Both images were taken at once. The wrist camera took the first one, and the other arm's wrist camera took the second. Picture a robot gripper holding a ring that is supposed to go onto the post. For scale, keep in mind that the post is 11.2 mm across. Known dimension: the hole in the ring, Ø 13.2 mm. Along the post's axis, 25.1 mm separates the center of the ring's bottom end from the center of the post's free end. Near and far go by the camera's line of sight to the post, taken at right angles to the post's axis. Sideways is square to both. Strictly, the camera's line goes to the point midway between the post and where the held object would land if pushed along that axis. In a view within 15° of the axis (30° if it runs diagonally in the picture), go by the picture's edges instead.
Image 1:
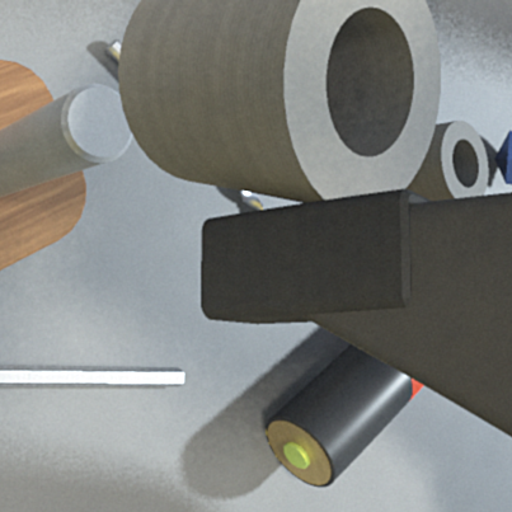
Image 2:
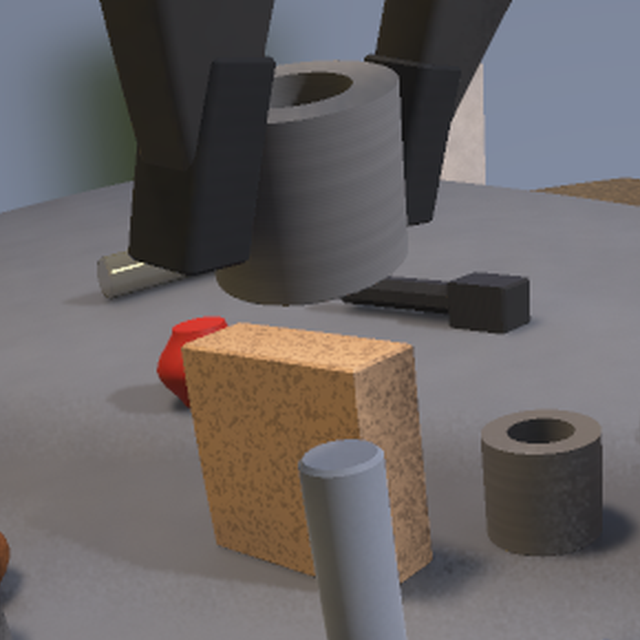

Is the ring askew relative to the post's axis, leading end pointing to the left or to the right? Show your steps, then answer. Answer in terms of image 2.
Leading end at (311, 259)
20 mm back along its center line: (294, 100)
If it were straight, that would be at (299, 93)
The difference has a component of 5.4 px to the left
At about 8.92 px/mm, that's 5.4 / 8.92 = 0.6 mm
Its tail end leans asin(0.6 / 20) = 2° that way, so its leading end points to the right
=> Right
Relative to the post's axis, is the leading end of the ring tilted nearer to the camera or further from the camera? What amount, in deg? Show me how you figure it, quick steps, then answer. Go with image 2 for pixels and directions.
If it were straight, the ring would be seen about 79° from end-on
It's seen about 64° from end-on
Its tail end leans 79 - 64 = 15° nearer to the camera, so its leading end points further from the camera
=> Further, 15 degrees
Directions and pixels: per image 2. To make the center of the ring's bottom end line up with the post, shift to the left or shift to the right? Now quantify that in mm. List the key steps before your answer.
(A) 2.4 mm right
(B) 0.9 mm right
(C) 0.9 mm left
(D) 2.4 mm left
Leading end at (311, 259), post at (340, 454)
Gap along the axis ≈ 25.1 mm
Pushed straight on, it lands at (333, 453)
Its miss has a component of 6.7 px to the left
Scale that way ≈ 7.8 px/mm
Offset = 6.7 / 7.8 = 0.9 mm
=> B
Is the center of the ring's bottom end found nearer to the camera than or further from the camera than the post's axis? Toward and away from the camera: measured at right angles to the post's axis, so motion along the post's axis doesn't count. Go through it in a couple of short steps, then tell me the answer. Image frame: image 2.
Image 2: leading end at (311, 259), post at (340, 454)
Image 1: leading end at (206, 74), post at (100, 121)
Let g be the gap along the axis, d the offset away from image 2's camera, and s the offset to the right in image 2
s ≈ -0.9 mm
In image 2 it looks 23.6 mm out along the axis: 0.93 g + 0.37 d = 23.6
In image 1 it looks -0.6 mm across the axis (down is positive): -0.99 d - 0.13 s = -0.6
Solving: g = 25.1 mm, d = 0.7 mm
=> Further
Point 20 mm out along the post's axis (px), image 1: (187, 87)
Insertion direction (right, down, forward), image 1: [-0.56, -0.08, 0.82]
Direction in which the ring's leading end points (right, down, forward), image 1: [-0.64, -0.30, 0.71]
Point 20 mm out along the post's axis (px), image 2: (322, 301)
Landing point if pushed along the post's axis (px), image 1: (93, 120)
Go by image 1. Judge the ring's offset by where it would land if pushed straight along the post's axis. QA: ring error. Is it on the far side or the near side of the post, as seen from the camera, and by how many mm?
Near side, 0.9 mm
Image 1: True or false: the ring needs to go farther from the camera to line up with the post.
True
